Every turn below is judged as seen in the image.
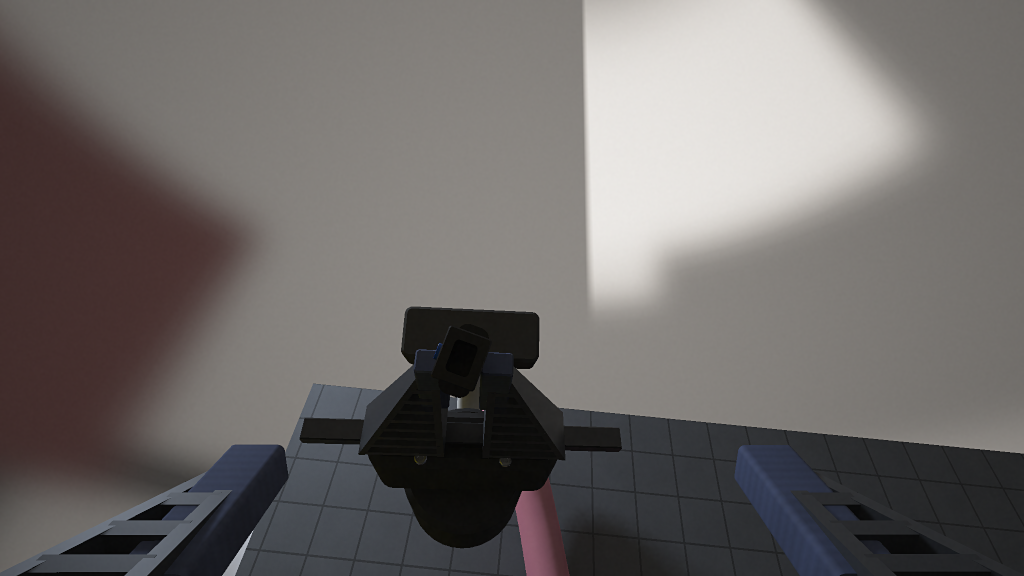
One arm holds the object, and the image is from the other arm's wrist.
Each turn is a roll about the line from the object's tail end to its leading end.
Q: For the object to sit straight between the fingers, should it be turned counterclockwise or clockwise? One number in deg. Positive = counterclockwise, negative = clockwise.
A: +18
